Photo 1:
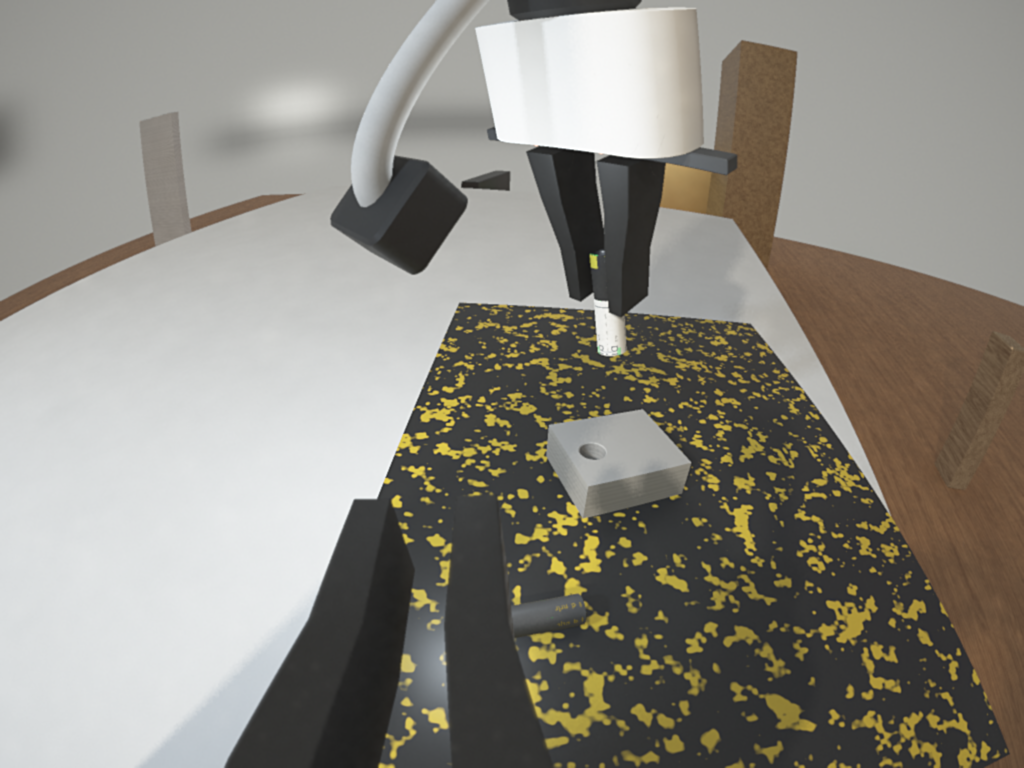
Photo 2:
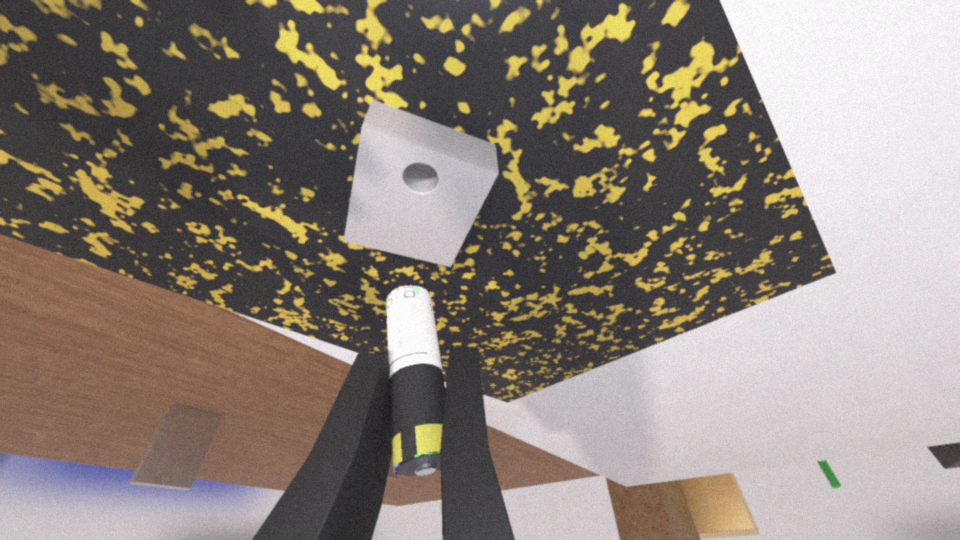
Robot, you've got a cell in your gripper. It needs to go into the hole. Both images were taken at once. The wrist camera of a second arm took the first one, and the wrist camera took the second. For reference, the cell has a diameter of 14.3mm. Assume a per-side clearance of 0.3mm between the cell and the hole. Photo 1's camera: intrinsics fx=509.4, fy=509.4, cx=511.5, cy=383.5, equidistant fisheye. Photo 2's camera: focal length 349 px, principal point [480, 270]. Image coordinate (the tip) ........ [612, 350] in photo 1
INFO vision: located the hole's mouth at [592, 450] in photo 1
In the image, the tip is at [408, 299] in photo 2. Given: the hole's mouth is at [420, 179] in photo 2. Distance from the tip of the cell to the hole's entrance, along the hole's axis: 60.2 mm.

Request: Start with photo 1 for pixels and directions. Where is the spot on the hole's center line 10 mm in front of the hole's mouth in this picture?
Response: [594, 436]
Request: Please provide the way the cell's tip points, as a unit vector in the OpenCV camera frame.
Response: [0.13, 0.90, 0.41]
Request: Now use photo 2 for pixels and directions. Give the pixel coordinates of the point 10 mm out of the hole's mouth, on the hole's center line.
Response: [418, 193]
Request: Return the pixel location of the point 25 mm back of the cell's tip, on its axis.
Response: [415, 368]
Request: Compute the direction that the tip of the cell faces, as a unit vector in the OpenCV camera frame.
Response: [-0.21, -0.70, 0.68]
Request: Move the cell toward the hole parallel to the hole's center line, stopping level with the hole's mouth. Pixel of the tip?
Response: [422, 188]
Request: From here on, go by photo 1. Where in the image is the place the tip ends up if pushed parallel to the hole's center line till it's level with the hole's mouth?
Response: [598, 447]
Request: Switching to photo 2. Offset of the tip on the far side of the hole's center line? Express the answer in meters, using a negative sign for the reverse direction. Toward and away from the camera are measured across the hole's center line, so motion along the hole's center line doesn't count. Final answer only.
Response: 0.0046
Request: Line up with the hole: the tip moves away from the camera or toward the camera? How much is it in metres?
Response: 0.0046 m toward
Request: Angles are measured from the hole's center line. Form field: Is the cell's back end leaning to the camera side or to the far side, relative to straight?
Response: The back end leans 6° to the camera side.
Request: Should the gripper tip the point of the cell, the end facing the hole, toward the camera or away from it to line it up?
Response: Toward the camera
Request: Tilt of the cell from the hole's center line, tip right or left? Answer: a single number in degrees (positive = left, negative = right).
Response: 9
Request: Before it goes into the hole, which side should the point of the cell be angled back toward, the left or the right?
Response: It should be angled back toward the right.
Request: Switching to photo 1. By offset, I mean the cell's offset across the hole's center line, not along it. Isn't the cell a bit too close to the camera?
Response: No
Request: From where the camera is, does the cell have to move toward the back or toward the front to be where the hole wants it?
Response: front
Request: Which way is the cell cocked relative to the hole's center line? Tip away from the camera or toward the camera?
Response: Toward
